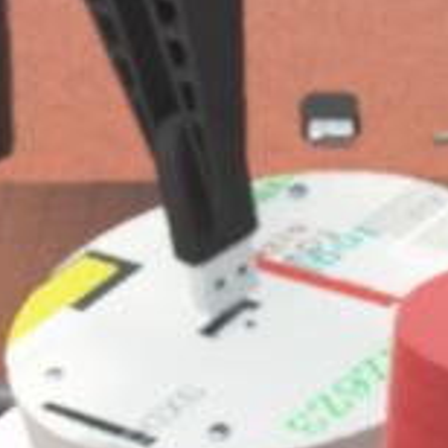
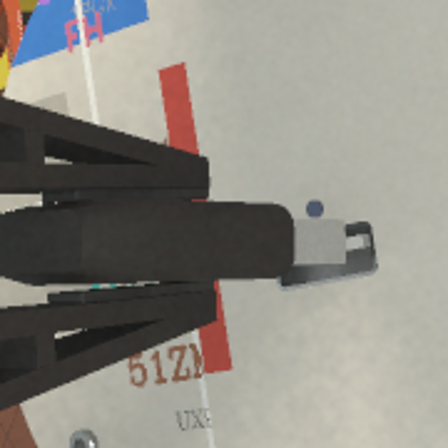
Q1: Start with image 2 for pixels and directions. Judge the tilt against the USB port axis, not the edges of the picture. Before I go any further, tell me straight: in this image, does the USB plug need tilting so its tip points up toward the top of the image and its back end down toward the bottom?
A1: Yes

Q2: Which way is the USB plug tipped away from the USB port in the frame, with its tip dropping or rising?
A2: dropping

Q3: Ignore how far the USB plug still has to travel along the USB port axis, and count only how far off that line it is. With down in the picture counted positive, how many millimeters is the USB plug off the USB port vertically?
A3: -1.5 mm

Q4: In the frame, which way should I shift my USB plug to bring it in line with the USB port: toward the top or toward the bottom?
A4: bottom

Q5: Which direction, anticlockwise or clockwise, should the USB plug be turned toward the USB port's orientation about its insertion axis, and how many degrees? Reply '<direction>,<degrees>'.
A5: anticlockwise,7

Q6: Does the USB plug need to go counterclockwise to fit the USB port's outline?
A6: Yes

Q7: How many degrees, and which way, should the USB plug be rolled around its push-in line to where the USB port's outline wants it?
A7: 7° counterclockwise.
